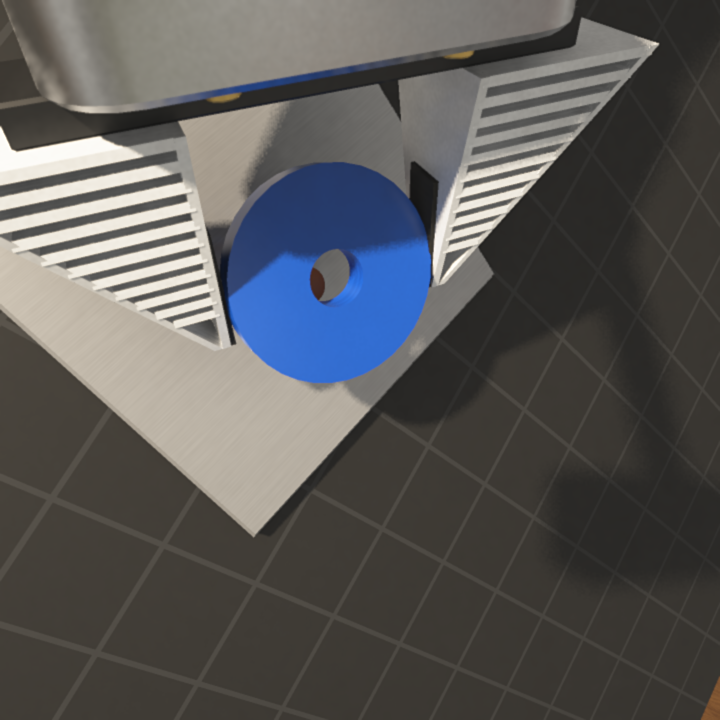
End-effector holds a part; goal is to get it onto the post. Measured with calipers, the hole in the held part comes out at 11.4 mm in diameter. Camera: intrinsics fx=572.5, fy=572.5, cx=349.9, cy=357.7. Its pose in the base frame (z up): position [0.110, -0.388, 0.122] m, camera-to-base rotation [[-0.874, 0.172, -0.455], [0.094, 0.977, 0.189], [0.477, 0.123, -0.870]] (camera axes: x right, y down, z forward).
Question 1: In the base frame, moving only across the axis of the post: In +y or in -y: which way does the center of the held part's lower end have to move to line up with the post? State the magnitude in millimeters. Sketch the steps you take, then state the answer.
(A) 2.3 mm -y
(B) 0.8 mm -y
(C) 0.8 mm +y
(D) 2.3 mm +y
Move down in the image ≈ 2.5 mm, along [0.12, 0.99, 0.00]
Move away from the camera ≈ -1.5 mm, along [-0.99, 0.12, 0.00]
y: 2.5 × 0.99 + -1.5 × 0.12 = 2.3 mm
Final answer: D
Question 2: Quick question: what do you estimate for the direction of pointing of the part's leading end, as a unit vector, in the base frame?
[-0.07, -0.15, -0.99]
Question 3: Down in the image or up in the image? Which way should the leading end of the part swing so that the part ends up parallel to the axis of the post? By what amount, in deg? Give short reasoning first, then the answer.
Leading end at [324, 273]
10 mm back along its center line: [344, 281]
If it were straight, that would be at [347, 273]
The difference has a component of 8.5 px down in the image
At about 5.32 px/mm, that's 8.5 / 5.32 = 1.6 mm
Its tail end leans asin(1.6 / 10) = 9° that way, so its leading end points up in the image
Final answer: 9° down
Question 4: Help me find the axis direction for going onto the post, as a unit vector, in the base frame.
[0.00, 0.00, -1.00]
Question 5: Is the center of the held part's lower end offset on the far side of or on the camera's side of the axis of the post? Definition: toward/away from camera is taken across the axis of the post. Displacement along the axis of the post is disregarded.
far side
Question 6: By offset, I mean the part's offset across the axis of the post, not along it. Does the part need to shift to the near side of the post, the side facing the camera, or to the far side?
near
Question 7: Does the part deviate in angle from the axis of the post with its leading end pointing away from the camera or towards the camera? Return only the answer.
away
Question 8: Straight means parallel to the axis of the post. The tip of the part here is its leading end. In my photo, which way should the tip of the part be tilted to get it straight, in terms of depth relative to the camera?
Toward the camera
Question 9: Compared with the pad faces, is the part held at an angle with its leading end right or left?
left
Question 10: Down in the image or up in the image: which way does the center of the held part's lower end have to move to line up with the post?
down
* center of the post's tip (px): [308, 285]
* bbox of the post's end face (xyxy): [291, 266, 325, 304]
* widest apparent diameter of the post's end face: 38 px
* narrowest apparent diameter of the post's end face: 34 px
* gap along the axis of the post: 4.6 mm
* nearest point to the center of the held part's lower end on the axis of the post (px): [317, 285]
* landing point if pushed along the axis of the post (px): [314, 273]
